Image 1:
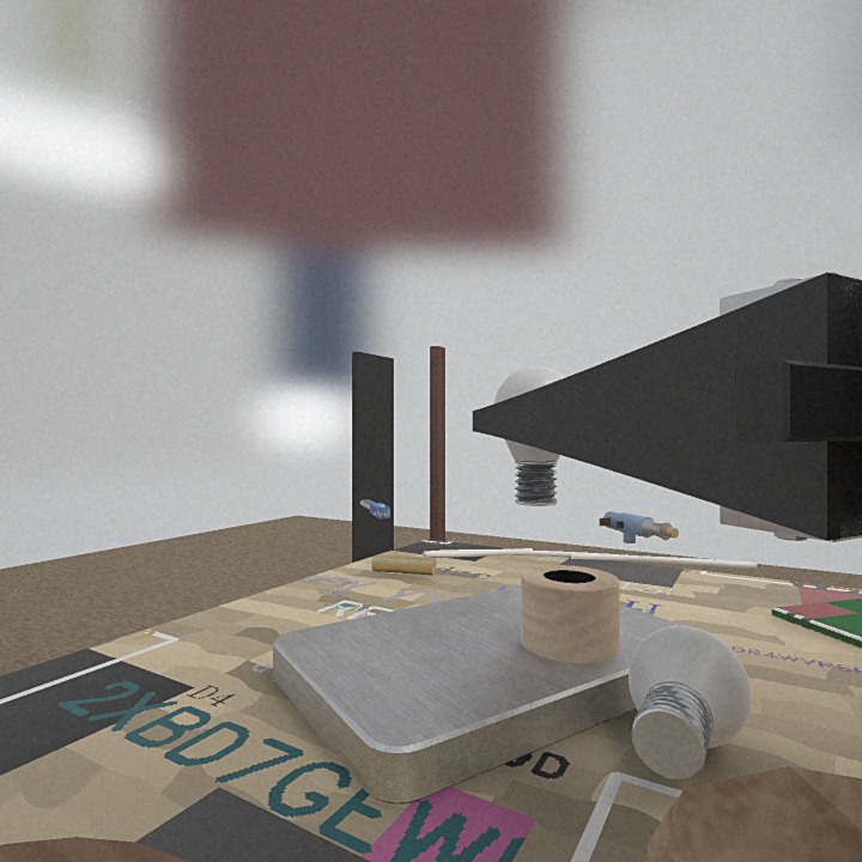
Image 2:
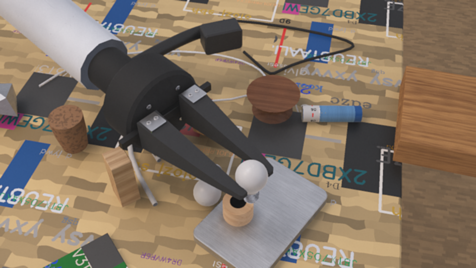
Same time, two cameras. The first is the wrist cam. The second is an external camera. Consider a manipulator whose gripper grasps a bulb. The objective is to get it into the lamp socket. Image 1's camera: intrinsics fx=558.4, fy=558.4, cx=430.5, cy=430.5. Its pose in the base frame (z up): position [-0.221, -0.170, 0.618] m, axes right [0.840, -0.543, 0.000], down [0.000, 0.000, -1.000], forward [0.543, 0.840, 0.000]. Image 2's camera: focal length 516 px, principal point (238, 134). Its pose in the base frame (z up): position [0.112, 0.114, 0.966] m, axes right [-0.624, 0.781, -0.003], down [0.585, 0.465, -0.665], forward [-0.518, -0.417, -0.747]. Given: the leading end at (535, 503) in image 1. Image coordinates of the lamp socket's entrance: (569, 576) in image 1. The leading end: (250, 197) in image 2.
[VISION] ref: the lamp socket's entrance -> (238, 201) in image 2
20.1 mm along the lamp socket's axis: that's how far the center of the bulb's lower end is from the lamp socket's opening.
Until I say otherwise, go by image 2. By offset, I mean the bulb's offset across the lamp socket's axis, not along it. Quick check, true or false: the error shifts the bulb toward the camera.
True

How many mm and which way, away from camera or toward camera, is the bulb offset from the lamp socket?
9.3 mm toward the camera.

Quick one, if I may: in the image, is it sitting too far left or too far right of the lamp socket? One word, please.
right

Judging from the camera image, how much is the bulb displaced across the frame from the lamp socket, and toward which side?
11.4 mm toward the right
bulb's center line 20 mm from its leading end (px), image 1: (535, 441)
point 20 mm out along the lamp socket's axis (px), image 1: (569, 509)
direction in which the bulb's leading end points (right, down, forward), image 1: [0.00, 1.00, 0.00]
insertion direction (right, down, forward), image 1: [0.00, 1.00, 0.00]
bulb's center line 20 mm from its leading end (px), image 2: (251, 183)
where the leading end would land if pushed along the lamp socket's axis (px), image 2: (250, 210)
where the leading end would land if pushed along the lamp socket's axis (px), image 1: (535, 566)
